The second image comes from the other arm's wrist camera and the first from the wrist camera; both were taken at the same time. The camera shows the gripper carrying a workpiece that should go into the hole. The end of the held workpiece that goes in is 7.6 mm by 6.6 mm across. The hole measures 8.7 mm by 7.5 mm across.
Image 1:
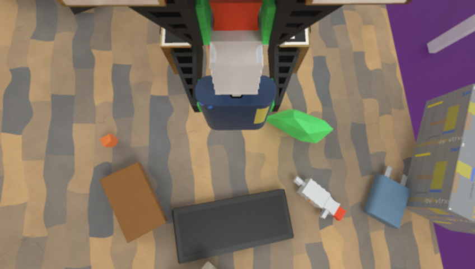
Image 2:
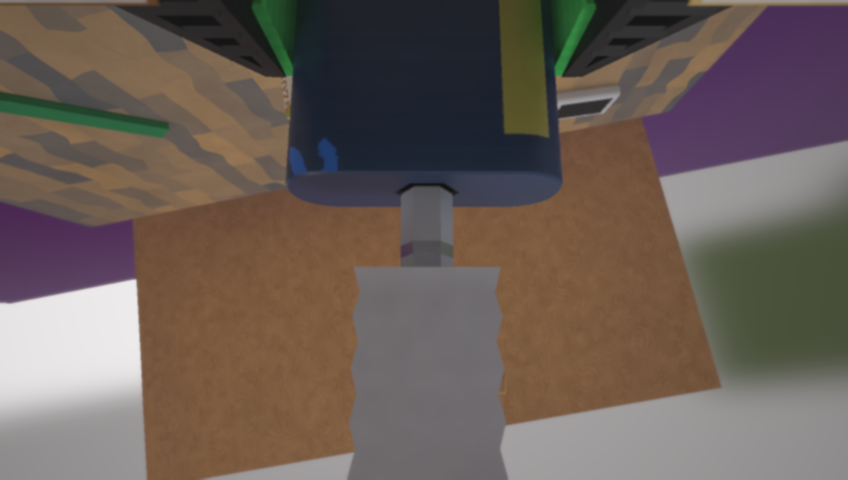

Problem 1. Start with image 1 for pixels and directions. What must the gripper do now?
It's lined up and straight, so guide it straight in.
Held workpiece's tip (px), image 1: [236, 90]
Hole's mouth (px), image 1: [236, 90]
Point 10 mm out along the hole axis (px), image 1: [236, 81]
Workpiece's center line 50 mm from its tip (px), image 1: [235, 27]
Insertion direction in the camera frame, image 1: [0.00, 0.22, 0.98]
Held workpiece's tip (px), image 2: [426, 193]
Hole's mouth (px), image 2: [426, 192]
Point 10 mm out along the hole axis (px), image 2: [426, 259]
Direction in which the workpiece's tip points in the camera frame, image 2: [0.00, -0.98, 0.22]
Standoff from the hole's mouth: 0.1 mm
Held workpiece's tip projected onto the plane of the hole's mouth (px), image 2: [426, 192]
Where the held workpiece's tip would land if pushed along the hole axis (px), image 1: [236, 90]
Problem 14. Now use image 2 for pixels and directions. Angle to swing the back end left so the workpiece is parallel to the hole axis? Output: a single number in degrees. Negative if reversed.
0.0
